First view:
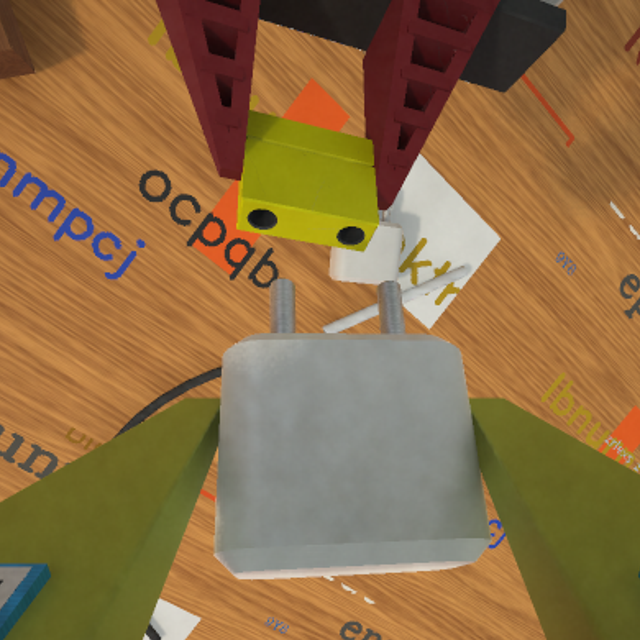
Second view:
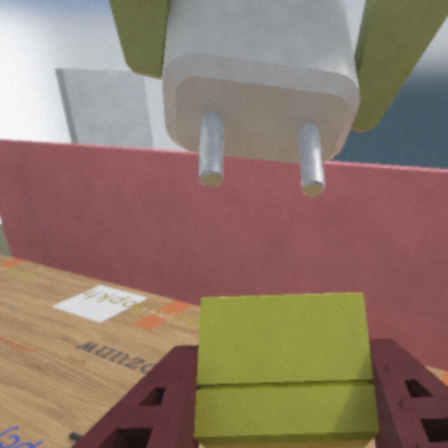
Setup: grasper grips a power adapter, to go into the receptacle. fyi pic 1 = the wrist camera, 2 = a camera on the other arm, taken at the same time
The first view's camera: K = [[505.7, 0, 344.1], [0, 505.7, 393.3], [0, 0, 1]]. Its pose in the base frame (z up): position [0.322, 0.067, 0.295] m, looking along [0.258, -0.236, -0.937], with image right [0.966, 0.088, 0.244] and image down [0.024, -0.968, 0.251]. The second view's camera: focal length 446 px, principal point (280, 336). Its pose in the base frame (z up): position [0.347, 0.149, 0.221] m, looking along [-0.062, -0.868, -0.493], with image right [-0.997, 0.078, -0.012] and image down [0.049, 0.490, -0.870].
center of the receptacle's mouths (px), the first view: (307, 228)
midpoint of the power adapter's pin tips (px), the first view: (336, 284)
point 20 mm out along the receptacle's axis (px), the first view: (308, 310)
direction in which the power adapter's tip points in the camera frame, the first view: [-0.05, -0.92, 0.39]
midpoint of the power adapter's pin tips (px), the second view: (263, 186)
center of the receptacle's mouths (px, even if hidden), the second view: (282, 306)
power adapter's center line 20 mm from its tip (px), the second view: (260, 107)
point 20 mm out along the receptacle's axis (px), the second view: (279, 218)
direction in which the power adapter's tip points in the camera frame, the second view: [0.04, 0.92, -0.39]
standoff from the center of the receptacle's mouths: 20 mm
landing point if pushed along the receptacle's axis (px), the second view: (264, 280)
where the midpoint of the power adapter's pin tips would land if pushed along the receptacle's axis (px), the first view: (333, 198)
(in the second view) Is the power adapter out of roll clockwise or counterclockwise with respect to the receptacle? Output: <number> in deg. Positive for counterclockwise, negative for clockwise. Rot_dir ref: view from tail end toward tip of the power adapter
11
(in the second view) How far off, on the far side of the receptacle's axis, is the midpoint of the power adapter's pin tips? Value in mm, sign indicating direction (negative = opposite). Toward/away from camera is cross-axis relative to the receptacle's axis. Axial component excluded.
-9
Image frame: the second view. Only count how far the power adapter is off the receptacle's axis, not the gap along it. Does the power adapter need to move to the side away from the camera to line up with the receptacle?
Yes
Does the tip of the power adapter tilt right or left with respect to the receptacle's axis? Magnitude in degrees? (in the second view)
right, 1 deg
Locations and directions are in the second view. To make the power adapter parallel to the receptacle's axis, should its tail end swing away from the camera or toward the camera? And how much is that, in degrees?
away, 1 deg
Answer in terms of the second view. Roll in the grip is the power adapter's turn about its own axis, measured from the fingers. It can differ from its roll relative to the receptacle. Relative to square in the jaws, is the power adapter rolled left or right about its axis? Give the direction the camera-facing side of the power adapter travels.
left
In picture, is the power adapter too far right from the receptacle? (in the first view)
Yes
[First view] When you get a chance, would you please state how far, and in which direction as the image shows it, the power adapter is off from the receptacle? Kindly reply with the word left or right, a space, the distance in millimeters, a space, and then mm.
right 5 mm
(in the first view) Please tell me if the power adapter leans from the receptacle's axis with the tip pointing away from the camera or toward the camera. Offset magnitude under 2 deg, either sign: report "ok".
ok
